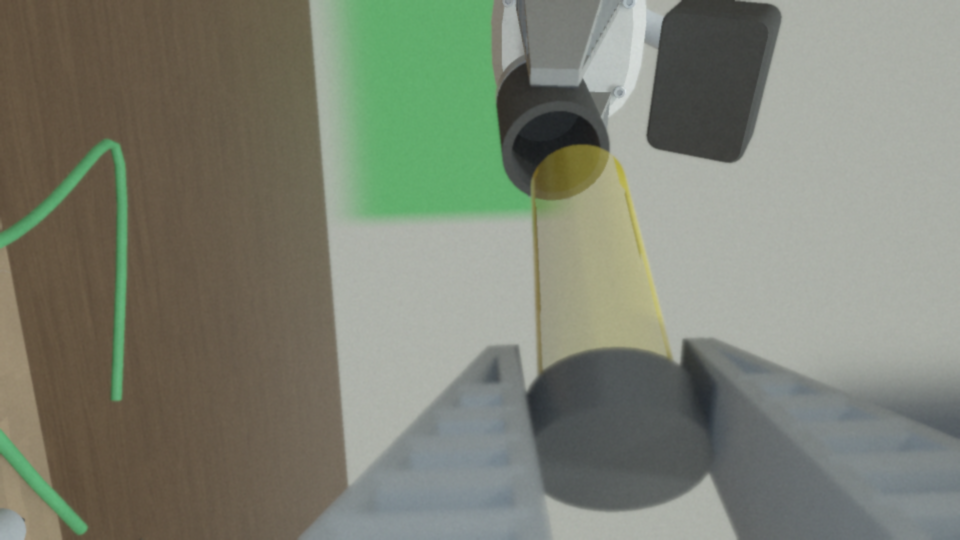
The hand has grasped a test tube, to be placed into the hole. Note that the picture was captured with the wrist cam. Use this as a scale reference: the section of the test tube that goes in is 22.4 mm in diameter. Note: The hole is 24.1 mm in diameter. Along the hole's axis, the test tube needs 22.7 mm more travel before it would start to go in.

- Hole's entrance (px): (555, 153)
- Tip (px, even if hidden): (577, 185)
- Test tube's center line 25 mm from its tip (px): (587, 249)
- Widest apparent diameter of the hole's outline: 90 px
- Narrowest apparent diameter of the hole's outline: 80 px
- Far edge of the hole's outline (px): (566, 190)
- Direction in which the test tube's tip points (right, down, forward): [0.04, -0.64, 0.77]
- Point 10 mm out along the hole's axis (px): (560, 170)
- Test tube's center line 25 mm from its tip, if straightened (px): (595, 244)
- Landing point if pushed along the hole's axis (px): (565, 143)
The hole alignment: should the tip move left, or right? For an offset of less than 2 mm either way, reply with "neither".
Left
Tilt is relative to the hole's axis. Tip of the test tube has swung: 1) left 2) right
2
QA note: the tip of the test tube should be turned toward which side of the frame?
Left
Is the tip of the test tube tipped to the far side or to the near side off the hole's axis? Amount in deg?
2° to the near side
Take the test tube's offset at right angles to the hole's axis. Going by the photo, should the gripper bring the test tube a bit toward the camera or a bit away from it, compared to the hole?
A bit away from the camera, 2 mm.
